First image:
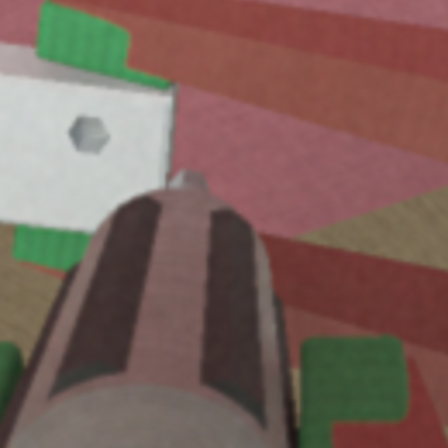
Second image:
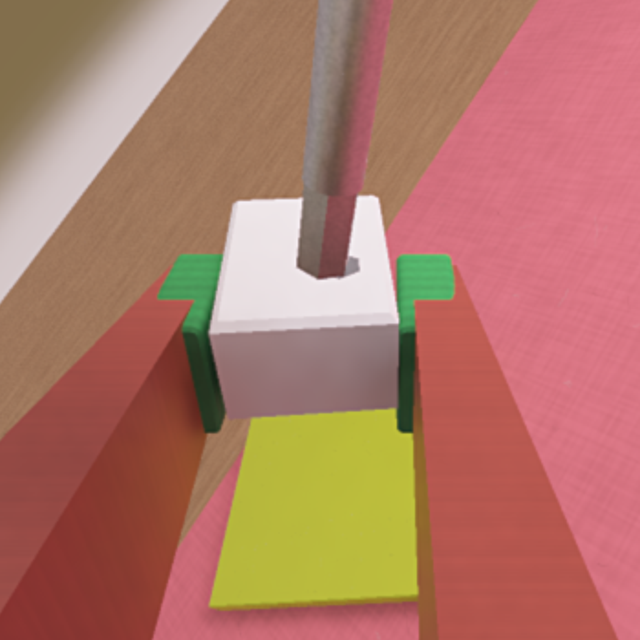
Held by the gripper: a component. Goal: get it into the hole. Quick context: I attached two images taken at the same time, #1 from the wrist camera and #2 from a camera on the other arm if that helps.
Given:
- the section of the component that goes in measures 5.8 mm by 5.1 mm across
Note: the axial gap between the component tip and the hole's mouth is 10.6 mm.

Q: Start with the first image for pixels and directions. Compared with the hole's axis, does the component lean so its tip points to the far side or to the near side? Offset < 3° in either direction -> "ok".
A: Far side

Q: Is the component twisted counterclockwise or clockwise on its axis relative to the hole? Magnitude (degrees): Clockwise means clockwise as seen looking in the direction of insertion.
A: 10° clockwise
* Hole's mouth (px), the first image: [88, 135]
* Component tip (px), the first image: [189, 187]
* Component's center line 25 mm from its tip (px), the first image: [183, 231]
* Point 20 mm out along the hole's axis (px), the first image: [67, 185]
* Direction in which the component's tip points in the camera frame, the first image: [-0.04, -0.41, 0.91]
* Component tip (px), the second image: [321, 266]
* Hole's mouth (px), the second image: [338, 265]
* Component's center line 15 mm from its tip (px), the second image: [339, 131]
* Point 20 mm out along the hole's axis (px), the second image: [331, 120]
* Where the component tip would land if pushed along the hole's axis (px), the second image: [327, 343]
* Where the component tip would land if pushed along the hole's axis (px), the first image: [195, 160]

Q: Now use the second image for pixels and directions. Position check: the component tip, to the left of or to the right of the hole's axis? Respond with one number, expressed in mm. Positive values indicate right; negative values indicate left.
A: -2.0

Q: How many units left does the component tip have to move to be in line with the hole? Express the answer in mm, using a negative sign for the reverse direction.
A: -2.0
